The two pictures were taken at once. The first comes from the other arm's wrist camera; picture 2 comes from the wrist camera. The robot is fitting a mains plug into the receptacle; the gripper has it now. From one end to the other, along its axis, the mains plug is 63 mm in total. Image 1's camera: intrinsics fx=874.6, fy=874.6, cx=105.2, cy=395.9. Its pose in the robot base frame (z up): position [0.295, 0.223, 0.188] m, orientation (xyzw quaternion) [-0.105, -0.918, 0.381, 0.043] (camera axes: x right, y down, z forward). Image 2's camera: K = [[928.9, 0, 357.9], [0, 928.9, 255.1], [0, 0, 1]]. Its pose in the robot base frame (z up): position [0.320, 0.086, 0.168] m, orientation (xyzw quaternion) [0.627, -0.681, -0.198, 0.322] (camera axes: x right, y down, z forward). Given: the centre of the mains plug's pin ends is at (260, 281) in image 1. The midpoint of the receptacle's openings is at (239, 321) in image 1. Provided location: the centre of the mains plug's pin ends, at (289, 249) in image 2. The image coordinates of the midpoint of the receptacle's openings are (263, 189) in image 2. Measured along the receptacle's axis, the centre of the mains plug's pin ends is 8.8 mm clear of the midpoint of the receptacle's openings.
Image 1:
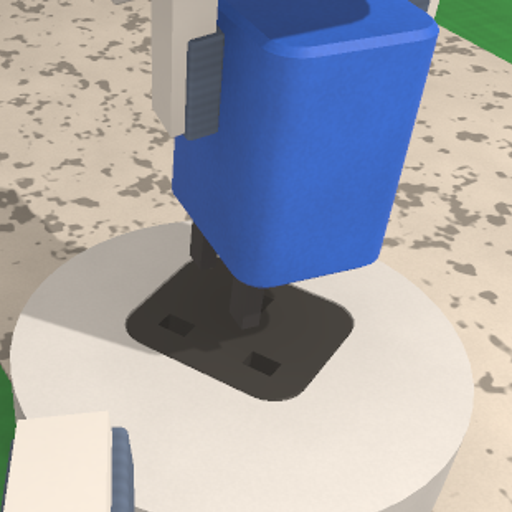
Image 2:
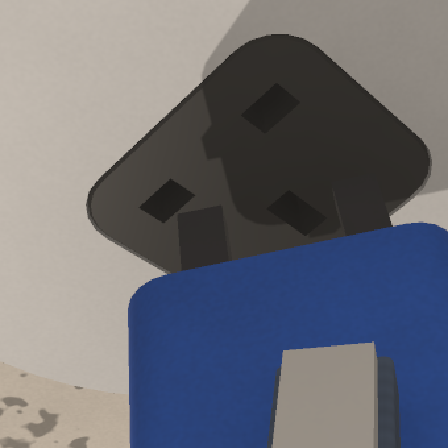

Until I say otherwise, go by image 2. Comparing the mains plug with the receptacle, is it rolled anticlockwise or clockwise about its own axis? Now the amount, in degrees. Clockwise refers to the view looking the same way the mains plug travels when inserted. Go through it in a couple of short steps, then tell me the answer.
Across its tip, its midline runs from (195, 269) to (381, 229)
Matched to the receptacle, that would run from (223, 302) to (359, 192)
So it's rolled about 35° clockwise
Answer: Clockwise, 35°
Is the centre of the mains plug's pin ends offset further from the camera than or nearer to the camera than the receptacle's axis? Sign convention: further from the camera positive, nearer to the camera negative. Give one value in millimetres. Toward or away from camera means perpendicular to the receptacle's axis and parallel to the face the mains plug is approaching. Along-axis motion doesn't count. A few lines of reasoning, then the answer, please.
Image 2: tip at (289, 249), receptacle at (263, 189)
Image 1: tip at (260, 281), receptacle at (239, 321)
Let g be the gap along the axis, d the offset away from image 2's camera, and s the offset to the right in image 2
s ≈ 2.1 mm
In image 2 it looks 9.5 mm out along the axis: 0.63 g + 0.78 d - 0.01 s = 9.5
In image 1 it looks 3.4 mm across the axis (right is positive): 0.88 d - 0.48 s = 3.4
Solving: g = 8.9 mm, d = 5.0 mm
Answer: 5.0
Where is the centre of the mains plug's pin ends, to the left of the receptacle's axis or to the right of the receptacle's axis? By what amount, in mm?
Right, 2.1 mm
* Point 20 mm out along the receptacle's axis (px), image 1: (249, 249)
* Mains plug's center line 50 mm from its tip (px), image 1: (294, 65)
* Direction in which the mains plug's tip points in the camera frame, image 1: [0.00, 0.71, 0.71]
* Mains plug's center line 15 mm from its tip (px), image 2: (304, 322)
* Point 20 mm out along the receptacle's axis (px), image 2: (280, 280)
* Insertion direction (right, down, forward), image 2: [-0.19, -0.67, 0.71]
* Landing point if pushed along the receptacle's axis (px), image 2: (281, 211)
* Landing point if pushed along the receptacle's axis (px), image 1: (256, 312)
